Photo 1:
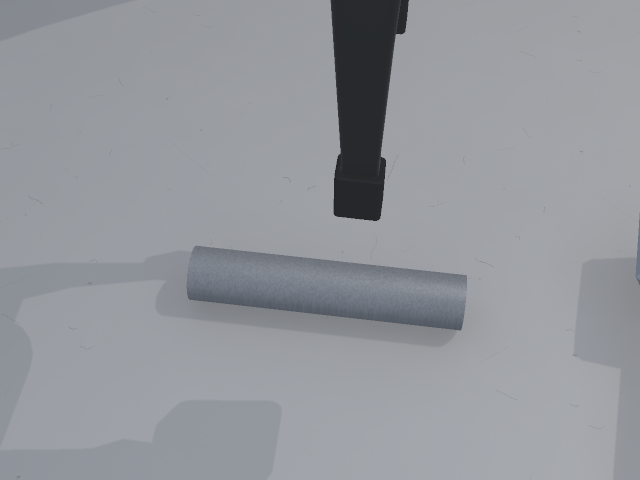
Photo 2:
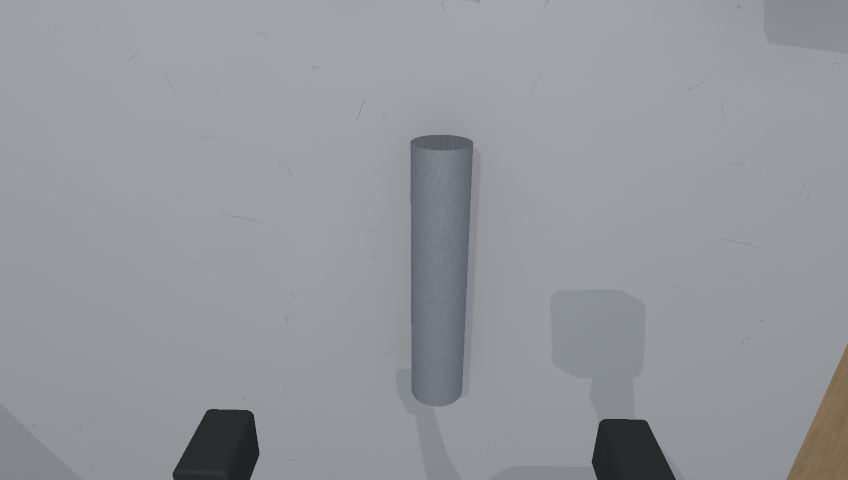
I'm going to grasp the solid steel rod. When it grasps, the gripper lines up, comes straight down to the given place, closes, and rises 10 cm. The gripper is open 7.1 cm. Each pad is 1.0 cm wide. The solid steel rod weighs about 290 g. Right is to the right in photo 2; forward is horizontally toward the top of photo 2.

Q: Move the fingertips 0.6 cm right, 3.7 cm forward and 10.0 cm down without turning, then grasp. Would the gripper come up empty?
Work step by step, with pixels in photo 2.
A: Open fingertips: (345, 142) and (548, 146)
Their height above the table: 0.4 cm
Way in: clear.
The fingers overlap it by 1.7 cm from their tips.
Width at the pads: 2.0 cm
Once gripped, the pads press on it head-on.
Weight: about 290 g
Center of mass: (439, 278), 5.0 cm horizontally from the middle of where it's gripped
The pads can hold that.
Answer: No

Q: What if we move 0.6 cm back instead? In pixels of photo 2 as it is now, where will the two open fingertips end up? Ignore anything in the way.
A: (259, 455) and (588, 464)

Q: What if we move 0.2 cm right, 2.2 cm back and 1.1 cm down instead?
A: (288, 467) and (577, 475)

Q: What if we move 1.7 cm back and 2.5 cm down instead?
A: (293, 413) and (560, 419)

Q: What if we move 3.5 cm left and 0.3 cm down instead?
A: (102, 421) and (430, 429)

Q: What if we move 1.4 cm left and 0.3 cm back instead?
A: (192, 441) and (524, 449)

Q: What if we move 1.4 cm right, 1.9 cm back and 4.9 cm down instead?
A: (357, 362) and (589, 368)
